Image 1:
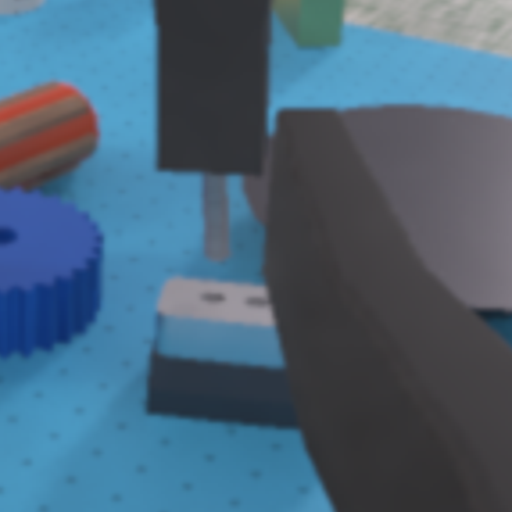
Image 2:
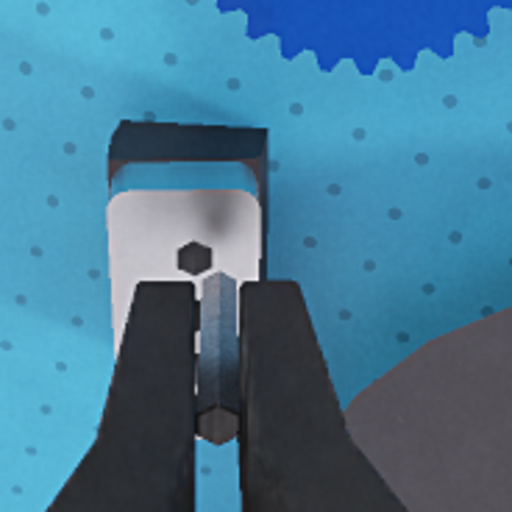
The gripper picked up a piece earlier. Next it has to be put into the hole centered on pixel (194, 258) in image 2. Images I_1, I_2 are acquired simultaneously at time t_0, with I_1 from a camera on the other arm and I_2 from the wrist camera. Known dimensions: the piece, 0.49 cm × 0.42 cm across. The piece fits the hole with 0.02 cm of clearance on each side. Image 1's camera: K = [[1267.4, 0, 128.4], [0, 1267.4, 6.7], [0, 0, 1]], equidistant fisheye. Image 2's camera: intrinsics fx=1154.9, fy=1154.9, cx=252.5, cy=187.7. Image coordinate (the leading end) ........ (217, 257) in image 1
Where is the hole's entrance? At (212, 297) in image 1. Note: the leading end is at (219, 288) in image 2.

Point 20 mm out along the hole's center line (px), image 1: (221, 198)
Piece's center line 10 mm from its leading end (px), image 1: (215, 208)
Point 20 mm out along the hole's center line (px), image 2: (194, 348)
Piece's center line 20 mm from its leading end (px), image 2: (218, 367)
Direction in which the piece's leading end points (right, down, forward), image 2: [-0.02, -0.34, 0.94]
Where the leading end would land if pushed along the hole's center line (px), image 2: (218, 258)
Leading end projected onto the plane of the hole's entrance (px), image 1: (214, 291)
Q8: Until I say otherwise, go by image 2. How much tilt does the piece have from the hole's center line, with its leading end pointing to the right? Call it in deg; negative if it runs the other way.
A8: 1.2
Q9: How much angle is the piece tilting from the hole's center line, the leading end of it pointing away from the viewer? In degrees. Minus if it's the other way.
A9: 6.6
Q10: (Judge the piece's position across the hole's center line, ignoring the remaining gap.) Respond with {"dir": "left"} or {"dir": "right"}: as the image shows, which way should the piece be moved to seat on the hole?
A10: {"dir": "left"}
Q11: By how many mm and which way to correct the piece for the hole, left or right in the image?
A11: 3.0 mm left
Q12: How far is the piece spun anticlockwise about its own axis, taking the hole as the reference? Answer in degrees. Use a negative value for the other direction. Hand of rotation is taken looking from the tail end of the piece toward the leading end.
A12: -1.1
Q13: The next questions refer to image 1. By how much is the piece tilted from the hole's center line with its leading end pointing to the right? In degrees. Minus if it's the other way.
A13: 6.6
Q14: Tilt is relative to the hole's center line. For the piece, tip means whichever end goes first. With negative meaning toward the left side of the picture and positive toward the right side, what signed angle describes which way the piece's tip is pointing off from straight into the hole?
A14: +6.6°
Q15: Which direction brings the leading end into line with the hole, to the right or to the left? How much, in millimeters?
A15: 0.2 mm left
